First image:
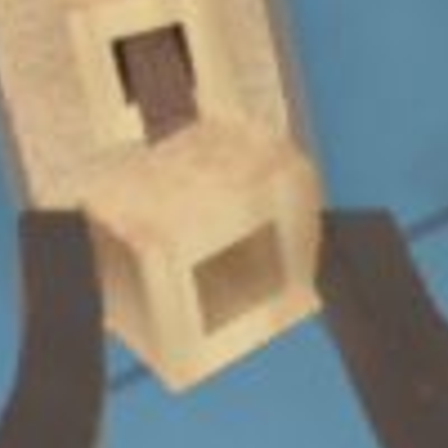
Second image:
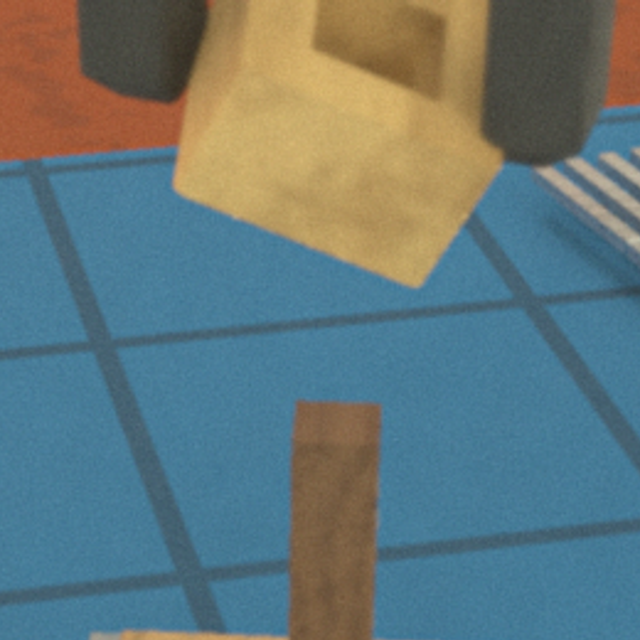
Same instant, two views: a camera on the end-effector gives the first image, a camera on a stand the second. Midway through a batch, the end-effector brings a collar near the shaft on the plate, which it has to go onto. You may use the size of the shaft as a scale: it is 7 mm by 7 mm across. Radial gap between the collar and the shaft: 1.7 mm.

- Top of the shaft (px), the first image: [177, 147]
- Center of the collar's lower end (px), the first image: [169, 215]
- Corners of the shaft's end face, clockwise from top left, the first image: [143, 128], [200, 114], [212, 166], [155, 179]
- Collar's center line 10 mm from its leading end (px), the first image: [224, 264]
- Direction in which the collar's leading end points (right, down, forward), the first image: [-0.43, -0.46, 0.77]
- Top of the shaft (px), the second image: [337, 422]
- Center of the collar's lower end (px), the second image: [306, 157]
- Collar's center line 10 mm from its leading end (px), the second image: [364, 61]
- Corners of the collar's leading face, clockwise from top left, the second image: [198, 27], [430, 124], [420, 293], [170, 194]
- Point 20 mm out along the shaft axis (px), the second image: [343, 190]
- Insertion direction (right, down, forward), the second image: [0.01, 0.84, 0.54]
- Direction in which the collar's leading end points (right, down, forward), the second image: [-0.38, 0.58, 0.72]
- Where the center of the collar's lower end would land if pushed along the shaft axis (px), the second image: [302, 408]
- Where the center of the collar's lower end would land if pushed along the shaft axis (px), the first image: [149, 137]

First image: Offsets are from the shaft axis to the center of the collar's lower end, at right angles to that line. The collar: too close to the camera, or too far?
Too close

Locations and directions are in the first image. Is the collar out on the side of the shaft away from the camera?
No

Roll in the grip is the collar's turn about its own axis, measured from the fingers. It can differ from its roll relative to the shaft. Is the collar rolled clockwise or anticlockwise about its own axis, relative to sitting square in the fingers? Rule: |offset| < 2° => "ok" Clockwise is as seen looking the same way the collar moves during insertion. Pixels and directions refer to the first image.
Anticlockwise

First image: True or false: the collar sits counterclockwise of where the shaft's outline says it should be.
True.

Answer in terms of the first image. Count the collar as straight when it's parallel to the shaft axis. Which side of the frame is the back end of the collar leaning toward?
Right

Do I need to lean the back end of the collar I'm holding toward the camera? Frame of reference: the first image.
Yes.

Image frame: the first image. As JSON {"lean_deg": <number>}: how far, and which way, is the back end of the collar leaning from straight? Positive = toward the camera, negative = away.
{"lean_deg": -17}

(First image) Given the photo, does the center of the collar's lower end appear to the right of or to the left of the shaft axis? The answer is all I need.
Left

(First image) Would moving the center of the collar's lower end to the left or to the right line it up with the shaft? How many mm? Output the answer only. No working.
Right, 2.9 mm
